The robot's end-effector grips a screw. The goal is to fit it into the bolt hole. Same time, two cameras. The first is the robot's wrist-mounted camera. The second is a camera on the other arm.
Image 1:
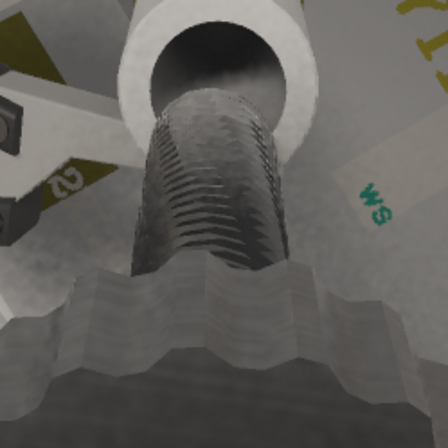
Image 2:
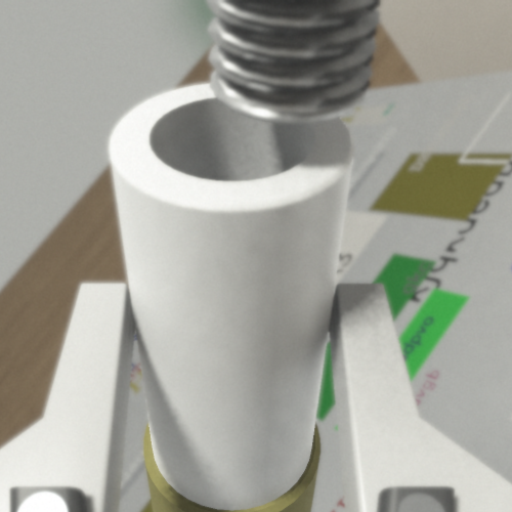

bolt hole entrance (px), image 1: (218, 92)
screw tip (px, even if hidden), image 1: (212, 150)
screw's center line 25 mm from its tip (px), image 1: (211, 228)
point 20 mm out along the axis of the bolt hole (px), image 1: (218, 145)
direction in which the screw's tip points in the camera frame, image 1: [-0.02, -0.57, 0.82]
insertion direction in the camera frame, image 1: [-0.01, -0.57, 0.82]
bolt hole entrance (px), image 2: (232, 135)
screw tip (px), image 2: (289, 87)
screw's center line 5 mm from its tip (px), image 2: (292, 37)
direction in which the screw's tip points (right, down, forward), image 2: [0.00, 0.74, 0.67]
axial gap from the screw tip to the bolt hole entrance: 5.1 mm
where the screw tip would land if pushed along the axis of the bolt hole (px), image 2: (286, 133)
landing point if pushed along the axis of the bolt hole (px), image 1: (212, 137)

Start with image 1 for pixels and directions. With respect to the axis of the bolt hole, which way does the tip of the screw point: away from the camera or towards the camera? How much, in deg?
0°

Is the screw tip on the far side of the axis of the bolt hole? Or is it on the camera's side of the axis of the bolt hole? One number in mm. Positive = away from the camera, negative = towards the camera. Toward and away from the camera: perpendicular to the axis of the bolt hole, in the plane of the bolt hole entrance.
+5.6

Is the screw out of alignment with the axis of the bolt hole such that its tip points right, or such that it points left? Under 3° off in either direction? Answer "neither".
neither

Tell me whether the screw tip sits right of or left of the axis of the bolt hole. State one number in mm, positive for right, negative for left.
-0.7

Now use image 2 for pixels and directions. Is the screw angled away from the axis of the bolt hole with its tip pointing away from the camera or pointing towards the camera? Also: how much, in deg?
0°
